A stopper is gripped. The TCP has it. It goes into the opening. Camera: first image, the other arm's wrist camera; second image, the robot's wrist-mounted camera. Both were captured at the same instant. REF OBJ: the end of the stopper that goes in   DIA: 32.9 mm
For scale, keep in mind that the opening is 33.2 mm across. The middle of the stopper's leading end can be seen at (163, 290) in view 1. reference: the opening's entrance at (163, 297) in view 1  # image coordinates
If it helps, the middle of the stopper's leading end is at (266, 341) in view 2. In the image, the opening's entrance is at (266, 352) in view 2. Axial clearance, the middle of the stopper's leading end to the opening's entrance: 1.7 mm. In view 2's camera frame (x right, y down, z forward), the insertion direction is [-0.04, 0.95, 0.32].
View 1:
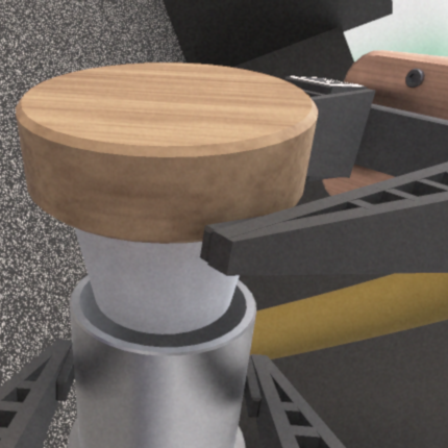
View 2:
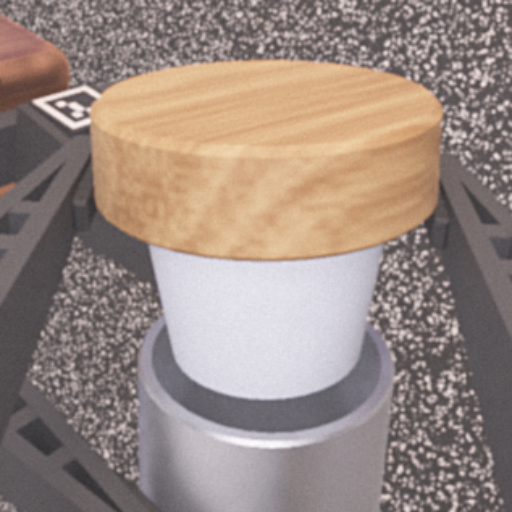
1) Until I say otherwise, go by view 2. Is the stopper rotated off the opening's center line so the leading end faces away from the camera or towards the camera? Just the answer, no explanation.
Towards
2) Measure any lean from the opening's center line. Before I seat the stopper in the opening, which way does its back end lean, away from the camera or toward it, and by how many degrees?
Away from the camera, by 3.9 degrees.
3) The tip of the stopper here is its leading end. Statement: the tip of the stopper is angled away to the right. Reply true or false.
true
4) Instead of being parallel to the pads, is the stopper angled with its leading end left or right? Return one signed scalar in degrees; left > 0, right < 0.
-2.8
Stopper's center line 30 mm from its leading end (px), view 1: (165, 139)
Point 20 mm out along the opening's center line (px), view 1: (167, 202)
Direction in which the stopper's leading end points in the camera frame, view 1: [0.00, 0.79, 0.61]
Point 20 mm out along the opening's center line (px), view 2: (273, 228)
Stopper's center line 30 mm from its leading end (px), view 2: (266, 144)
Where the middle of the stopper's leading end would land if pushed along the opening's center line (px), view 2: (266, 351)
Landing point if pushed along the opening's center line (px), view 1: (162, 297)
